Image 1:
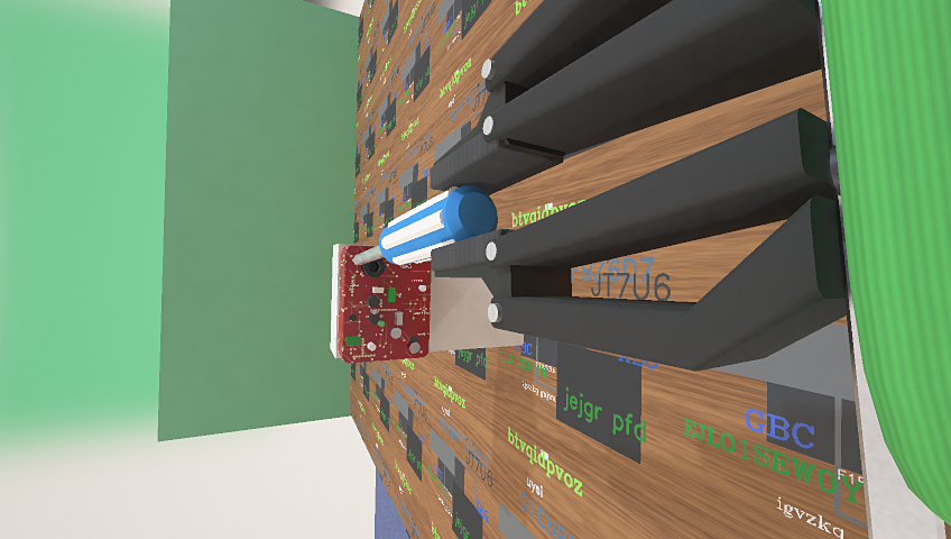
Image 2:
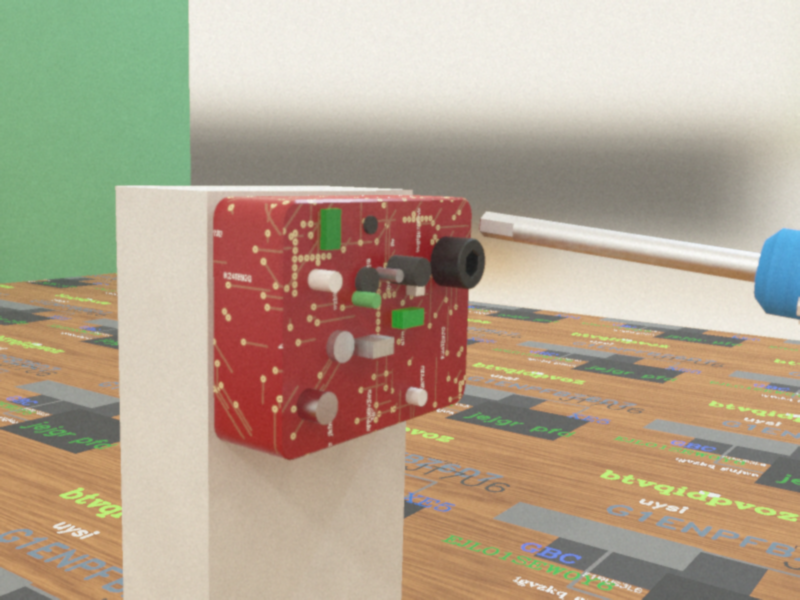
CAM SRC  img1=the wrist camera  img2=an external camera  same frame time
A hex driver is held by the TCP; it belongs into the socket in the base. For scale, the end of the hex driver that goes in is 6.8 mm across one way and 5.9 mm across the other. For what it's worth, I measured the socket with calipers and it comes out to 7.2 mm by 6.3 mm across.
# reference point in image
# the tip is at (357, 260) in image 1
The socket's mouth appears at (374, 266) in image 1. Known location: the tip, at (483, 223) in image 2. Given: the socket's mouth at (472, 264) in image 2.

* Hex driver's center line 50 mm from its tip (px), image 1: (383, 250)
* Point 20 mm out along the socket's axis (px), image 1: (381, 267)
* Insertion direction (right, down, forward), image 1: [-0.44, -0.02, 0.90]
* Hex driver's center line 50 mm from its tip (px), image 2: (670, 254)
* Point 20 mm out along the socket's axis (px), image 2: (539, 270)
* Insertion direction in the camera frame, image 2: [-0.80, -0.11, 0.59]
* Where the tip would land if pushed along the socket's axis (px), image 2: (481, 223)
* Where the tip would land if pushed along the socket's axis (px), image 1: (357, 260)
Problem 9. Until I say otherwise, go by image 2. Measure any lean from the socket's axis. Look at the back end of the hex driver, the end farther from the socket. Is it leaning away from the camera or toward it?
Away
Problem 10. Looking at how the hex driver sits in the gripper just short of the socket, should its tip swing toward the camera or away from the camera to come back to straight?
Its tip should swing 6.8° away from the camera.
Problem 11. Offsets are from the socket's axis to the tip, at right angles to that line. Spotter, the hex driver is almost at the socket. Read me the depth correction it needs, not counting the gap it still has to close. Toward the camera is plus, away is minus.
+2.9 mm
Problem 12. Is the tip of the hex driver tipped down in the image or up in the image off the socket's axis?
Up
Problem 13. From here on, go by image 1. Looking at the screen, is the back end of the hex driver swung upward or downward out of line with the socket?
upward
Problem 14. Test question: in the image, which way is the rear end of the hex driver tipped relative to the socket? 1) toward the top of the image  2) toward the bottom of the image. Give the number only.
1
